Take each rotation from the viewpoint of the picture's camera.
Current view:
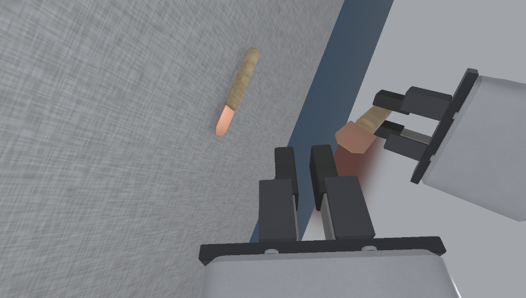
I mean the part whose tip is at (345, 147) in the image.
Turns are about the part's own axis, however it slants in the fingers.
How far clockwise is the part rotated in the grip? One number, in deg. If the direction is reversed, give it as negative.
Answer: 14
